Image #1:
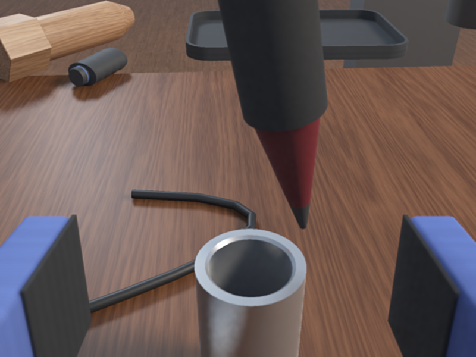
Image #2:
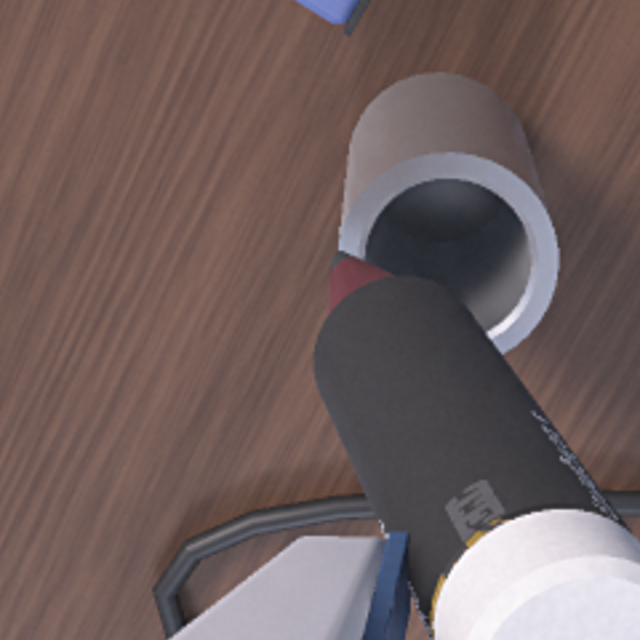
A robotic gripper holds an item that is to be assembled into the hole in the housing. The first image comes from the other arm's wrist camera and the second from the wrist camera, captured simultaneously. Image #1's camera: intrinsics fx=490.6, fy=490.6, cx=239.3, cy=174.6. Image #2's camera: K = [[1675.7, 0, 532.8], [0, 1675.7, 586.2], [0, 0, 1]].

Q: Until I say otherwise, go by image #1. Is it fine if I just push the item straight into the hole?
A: No. Swing the item's back end 10° right and 6° away from the camera, pivoting on its leading end. Shift the item 11.6 mm left and 4.9 mm toward the camera. Then guide it straight in.
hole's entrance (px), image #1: (250, 263)
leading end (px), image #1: (303, 226)
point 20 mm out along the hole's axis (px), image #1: (251, 191)
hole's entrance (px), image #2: (448, 263)
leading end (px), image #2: (339, 257)
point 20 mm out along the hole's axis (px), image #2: (453, 318)
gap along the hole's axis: 7.8 mm
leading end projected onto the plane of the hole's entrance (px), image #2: (341, 237)
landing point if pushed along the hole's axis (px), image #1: (301, 252)
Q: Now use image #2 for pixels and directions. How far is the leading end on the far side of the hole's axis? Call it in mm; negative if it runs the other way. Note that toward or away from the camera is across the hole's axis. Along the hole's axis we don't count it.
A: -2.8
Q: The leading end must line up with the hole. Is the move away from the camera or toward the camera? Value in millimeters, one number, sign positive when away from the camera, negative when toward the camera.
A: 2.8
